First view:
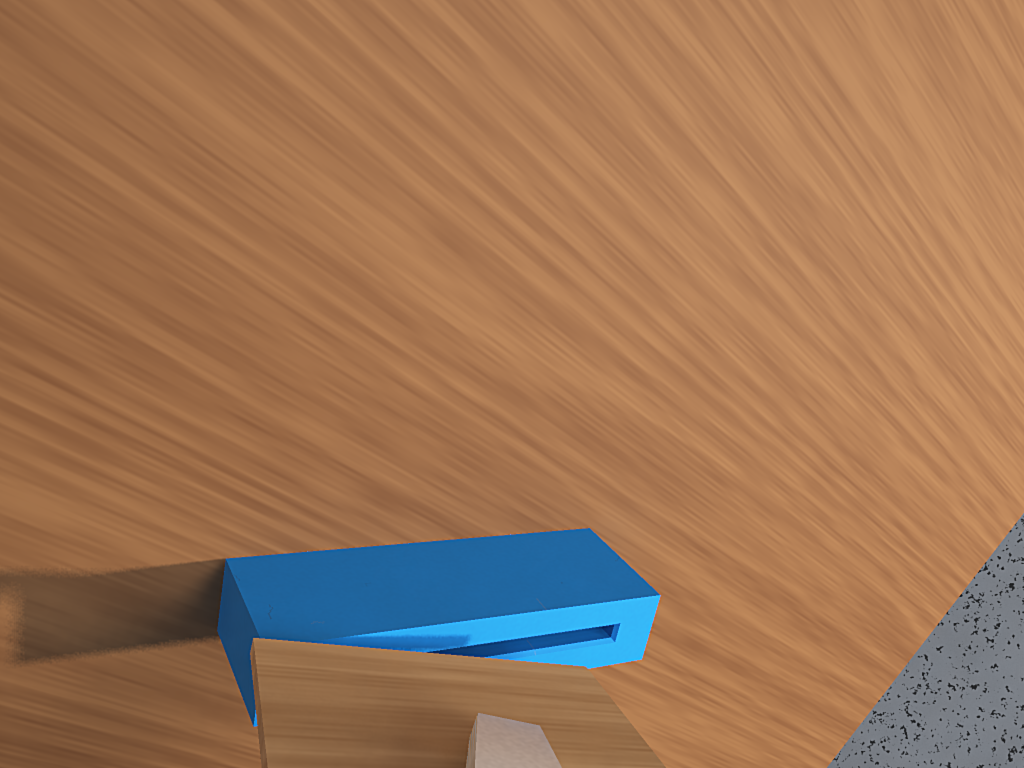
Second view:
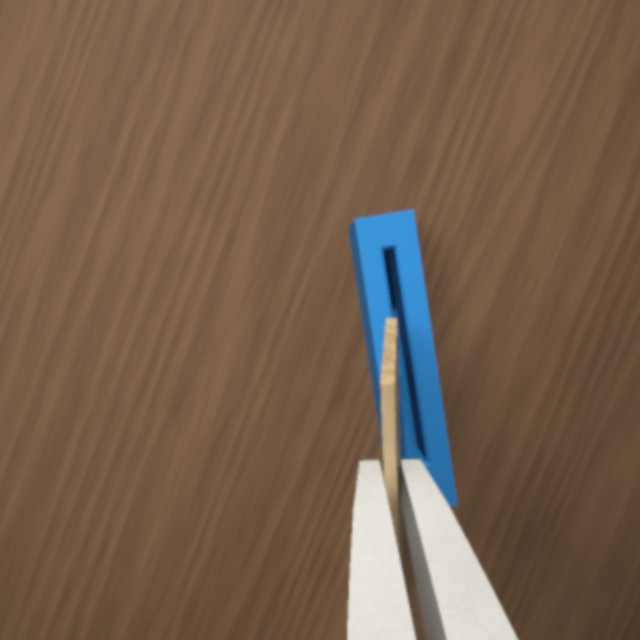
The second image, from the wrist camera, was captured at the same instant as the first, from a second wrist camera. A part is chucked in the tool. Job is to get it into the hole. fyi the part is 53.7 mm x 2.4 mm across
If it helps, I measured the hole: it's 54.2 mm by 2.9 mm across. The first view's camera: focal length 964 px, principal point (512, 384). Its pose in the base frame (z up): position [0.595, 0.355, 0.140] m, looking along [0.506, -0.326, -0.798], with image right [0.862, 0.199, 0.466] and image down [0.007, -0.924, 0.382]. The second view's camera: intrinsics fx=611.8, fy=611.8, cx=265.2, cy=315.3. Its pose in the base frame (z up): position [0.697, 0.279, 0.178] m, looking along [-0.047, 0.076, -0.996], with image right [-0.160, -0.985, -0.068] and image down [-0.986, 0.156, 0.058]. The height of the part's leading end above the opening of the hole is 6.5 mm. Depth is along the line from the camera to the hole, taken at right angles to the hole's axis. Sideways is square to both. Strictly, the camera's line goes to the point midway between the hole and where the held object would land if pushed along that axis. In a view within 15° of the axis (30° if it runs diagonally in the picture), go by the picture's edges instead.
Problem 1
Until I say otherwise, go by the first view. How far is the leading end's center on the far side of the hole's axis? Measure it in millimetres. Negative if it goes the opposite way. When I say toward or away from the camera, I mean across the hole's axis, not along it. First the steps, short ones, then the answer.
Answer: Leading end at (427, 659), hole at (486, 653)
Gap along the axis ≈ 6.5 mm
Pushed straight in, it lands at (411, 634)
Its miss has a component of 58.9 px to the near side
Scale that way ≈ 4.29 px/mm
Offset = 58.9 / 4.29 = 13.7 mm
Answer: -13.7
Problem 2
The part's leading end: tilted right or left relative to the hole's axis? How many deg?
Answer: 3° right
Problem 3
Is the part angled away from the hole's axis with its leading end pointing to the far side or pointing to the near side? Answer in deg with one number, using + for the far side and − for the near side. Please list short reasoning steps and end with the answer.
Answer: Leading end at (427, 659)
20 mm back along its center line: (459, 727)
If it were straight, that would be at (484, 747)
The difference has a component of 26.3 px to the near side
At about 4.79 px/mm, that's 26.3 / 4.79 = 5.5 mm
Its tail end leans asin(5.5 / 20) = 16° that way, so its leading end points to the far side
Answer: +16
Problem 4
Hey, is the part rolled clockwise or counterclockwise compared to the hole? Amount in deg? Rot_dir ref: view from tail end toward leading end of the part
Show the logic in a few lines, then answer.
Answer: Across its leading end, its midline runs from (251, 644) to (583, 672)
Matched to the hole, that would run from (248, 663) to (587, 656)
So it's rolled about 6° clockwise
Answer: 6° clockwise
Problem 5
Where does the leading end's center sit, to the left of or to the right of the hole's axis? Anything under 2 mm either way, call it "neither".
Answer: left
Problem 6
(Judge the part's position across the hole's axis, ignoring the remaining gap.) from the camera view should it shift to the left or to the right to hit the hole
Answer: to the right
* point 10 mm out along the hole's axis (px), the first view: (513, 690)
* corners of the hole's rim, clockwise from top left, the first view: (335, 668), (616, 626), (612, 639), (332, 683)
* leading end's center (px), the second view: (394, 425)
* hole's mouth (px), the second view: (405, 357)
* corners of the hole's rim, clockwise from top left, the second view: (383, 249), (395, 247), (427, 462), (416, 464)
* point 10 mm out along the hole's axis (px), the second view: (412, 362)
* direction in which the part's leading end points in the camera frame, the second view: [0.21, -0.29, 0.93]
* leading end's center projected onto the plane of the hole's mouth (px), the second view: (390, 419)
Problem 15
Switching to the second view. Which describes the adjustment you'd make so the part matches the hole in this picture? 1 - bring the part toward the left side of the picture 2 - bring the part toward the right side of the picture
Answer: 2
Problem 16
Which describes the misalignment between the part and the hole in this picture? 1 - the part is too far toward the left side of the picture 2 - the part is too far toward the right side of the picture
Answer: 1
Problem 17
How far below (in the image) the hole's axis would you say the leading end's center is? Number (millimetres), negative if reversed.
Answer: +15.6
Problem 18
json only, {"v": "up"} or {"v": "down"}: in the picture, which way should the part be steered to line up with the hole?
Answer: {"v": "up"}
